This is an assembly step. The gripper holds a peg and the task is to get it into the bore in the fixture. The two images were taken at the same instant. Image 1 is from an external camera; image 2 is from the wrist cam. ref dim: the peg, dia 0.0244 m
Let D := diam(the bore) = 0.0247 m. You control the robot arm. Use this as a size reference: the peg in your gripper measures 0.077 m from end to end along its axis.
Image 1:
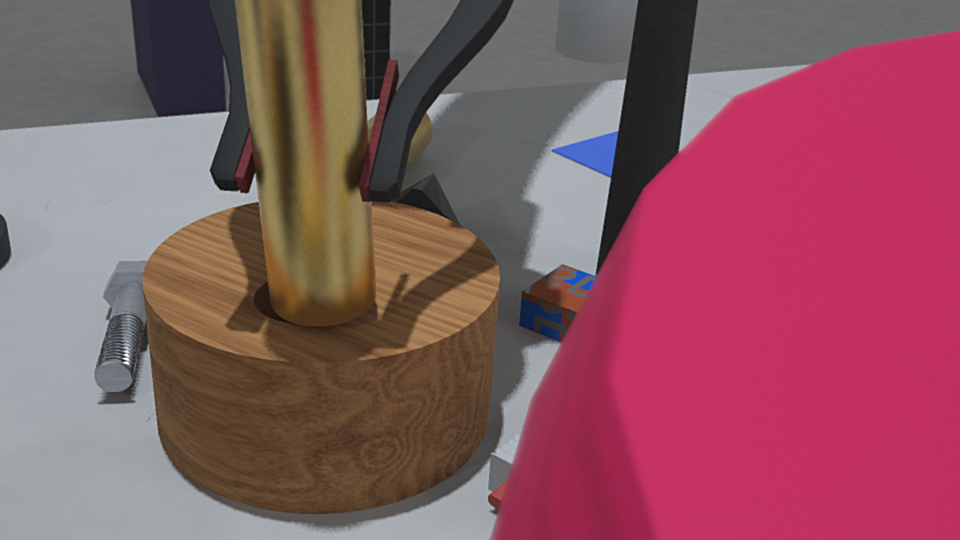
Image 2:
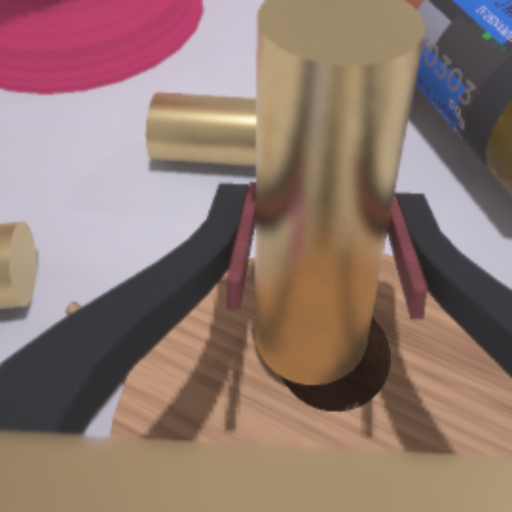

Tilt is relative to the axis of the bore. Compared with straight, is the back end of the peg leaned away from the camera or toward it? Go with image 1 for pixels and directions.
Toward the camera
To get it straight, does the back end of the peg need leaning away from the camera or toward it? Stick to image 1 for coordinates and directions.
Away from the camera
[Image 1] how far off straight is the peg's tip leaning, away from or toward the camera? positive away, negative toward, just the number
+5°
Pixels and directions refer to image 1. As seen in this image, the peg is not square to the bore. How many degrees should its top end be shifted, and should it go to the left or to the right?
3 degrees, to the right
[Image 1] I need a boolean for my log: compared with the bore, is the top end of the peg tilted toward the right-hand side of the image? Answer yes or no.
no
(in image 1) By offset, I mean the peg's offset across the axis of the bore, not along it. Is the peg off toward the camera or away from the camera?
toward the camera
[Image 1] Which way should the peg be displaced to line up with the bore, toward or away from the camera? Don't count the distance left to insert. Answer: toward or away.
away
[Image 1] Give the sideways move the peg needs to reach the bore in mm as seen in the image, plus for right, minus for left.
-3.9 mm
